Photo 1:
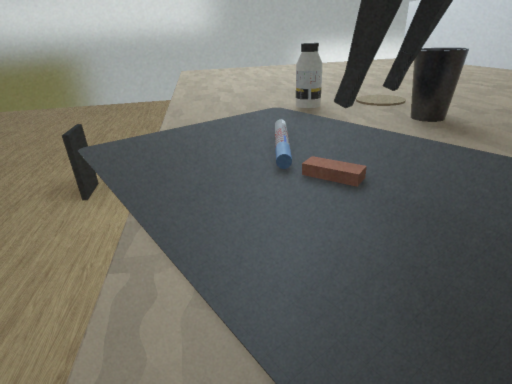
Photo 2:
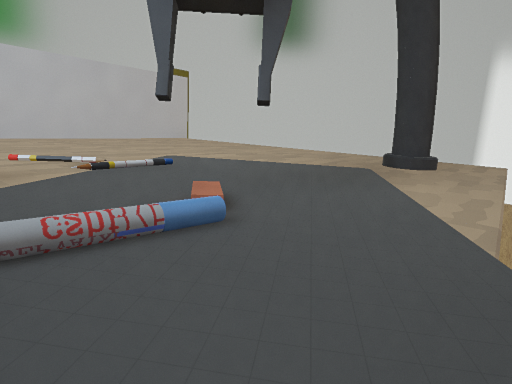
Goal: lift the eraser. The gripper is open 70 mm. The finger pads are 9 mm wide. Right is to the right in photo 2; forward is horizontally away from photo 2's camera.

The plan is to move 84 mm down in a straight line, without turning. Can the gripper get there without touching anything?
No.
